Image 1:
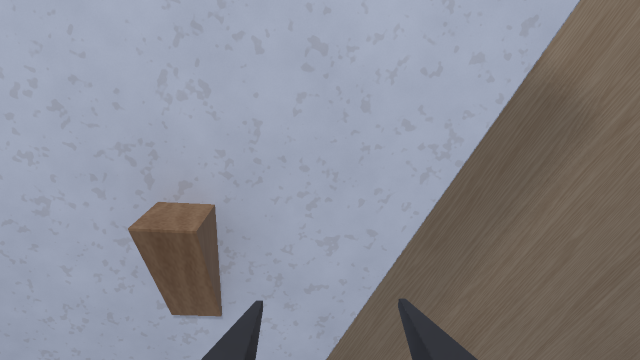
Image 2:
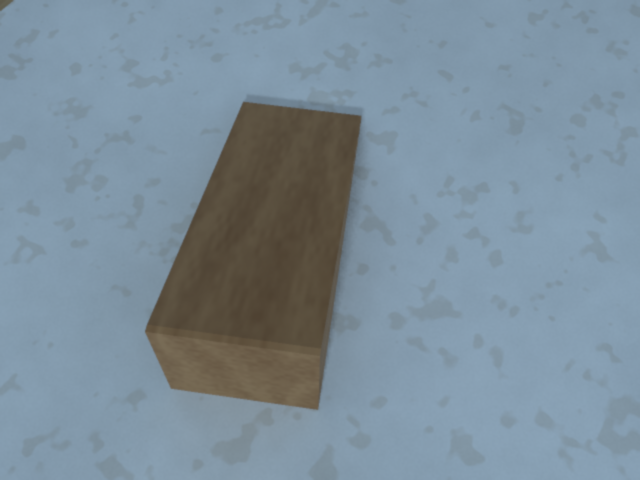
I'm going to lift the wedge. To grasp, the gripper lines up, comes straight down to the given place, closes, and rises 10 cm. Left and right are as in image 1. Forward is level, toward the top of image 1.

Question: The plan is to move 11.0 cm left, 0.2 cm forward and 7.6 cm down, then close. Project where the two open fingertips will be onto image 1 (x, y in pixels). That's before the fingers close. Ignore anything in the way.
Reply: (129, 230) and (225, 229)

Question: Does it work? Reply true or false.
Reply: true
